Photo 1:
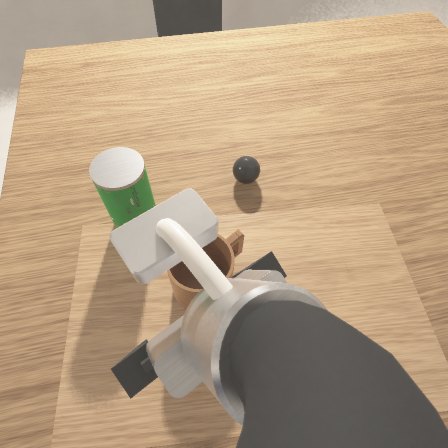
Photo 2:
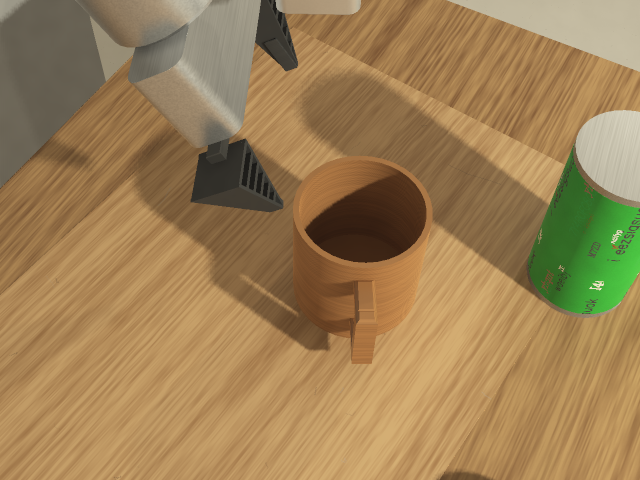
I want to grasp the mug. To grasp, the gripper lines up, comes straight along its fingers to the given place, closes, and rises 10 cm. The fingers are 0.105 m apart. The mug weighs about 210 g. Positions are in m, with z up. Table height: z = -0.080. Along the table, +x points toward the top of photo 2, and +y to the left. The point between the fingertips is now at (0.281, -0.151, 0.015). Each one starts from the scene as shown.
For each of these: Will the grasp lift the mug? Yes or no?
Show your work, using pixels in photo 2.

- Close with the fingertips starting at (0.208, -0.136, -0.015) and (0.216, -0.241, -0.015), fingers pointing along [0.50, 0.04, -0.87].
Open fingertips: (256, 263) and (437, 254)
Their height above the table: 0.065 m
Way in: clear.
The fingers overlap it by 0.022 m from their tips.
Width at the pads: 0.066 m
Once gripped, the pads press on it about 30° from head-on.
Weight: about 210 g
Center of mass: (358, 262)
The pads can hold that.
Answer: Yes

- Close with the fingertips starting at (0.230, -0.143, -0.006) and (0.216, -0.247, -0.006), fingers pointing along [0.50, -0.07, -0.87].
Open fingertips: (269, 223) and (450, 245)
Their height above the table: 0.074 m
Way in: clear.
The fingers overlap it by 0.011 m from their tips.
Width at the pads: 0.077 m
Once gripped, the pads press on it about 10° from head-on.
Weight: about 210 g
Center of mass: (358, 262)
The pads can hold that.
Answer: Yes

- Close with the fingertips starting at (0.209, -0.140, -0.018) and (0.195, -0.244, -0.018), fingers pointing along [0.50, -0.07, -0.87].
Open fingertips: (263, 265) and (445, 287)
Their height above the table: 0.062 m
Way in: clear.
The fingers overlap it by 0.020 m from their tips.
Width at the pads: 0.050 m
Once gripped, the pads press on it head-on.
Weight: about 210 g
Center of mass: (358, 262)
The pads can hold that.
Answer: Yes

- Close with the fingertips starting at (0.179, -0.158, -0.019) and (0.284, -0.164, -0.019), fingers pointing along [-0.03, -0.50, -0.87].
Open fingertips: (293, 310) and (305, 165)
Their height above the table: 0.061 m
Way in: clear.
The fingers overlap it by 0.016 m from their tips.
They only catch its edge, so the first finger pushes it aside.
Answer: No

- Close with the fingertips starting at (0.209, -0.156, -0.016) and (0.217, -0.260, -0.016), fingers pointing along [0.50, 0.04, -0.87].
Open fingertips: (290, 263) and (470, 254)
Their height above the table: 0.064 m
Way in: clear.
The fingers overlap it by 0.023 m from their tips.
Width at the pads: 0.065 m
Once gripped, the pads press on it head-on.
Weight: about 210 g
Center of mass: (358, 262)
The pads can hold that.
Answer: Yes
